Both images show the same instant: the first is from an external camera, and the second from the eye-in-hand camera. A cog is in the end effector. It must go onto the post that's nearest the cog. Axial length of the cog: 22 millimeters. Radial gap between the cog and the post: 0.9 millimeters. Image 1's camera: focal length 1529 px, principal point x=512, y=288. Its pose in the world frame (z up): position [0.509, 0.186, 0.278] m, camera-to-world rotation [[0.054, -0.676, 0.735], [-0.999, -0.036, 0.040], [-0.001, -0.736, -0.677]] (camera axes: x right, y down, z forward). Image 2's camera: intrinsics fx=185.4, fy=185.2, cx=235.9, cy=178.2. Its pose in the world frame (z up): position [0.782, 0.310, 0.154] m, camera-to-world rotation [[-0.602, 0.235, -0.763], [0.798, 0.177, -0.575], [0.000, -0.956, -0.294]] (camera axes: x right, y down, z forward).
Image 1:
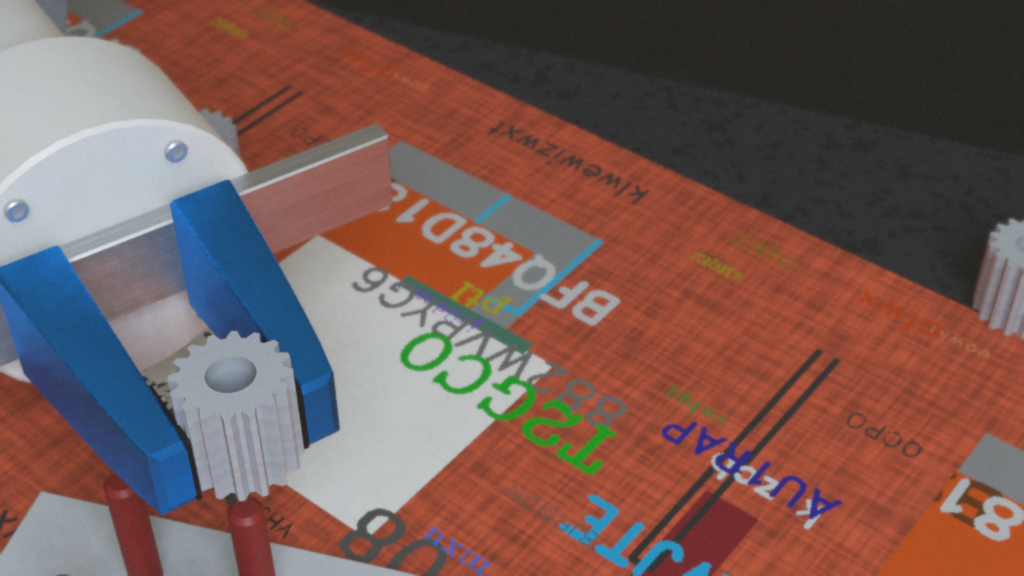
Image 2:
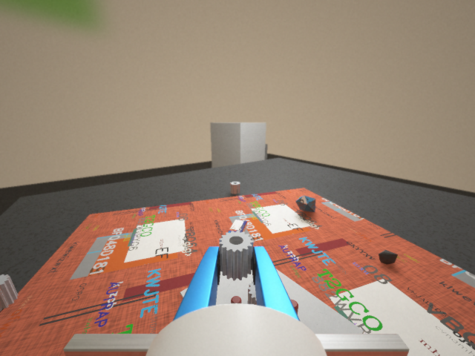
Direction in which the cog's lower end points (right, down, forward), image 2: [0.00, 0.96, 0.29]
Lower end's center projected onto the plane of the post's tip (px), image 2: x=236, y=292
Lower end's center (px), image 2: x=236, y=267
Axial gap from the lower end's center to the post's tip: 22 mm
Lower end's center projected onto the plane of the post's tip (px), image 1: x=258, y=527
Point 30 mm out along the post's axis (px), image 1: x=226, y=407
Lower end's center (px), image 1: x=245, y=455
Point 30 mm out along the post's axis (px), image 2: x=236, y=264
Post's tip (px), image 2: x=236, y=299
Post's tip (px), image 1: x=244, y=508
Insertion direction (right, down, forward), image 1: [0.00, 0.74, 0.68]
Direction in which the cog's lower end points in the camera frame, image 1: [0.00, 0.74, 0.68]

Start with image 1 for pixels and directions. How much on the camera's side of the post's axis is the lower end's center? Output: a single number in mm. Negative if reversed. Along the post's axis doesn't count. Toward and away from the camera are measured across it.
6

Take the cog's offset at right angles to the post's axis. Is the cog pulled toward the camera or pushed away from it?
pulled
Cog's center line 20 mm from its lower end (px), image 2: x=236, y=242

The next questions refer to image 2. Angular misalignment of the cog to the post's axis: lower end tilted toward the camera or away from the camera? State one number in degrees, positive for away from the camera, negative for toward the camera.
0

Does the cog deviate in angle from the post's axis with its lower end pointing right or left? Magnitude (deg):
0 degrees
